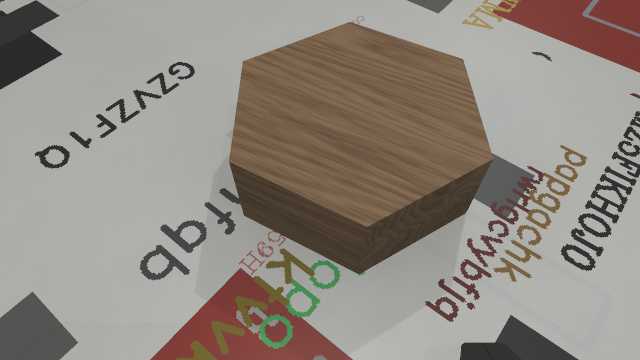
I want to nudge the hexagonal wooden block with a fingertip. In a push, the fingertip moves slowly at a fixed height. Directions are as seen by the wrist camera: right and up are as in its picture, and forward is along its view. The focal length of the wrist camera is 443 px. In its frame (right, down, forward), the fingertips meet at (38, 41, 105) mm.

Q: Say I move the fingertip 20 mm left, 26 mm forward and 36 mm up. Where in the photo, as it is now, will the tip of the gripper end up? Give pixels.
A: (379, 194)

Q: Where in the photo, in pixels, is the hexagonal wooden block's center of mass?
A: (354, 137)

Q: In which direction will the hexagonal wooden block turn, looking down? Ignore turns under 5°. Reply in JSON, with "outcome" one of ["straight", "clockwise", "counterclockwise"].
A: {"outcome": "straight"}
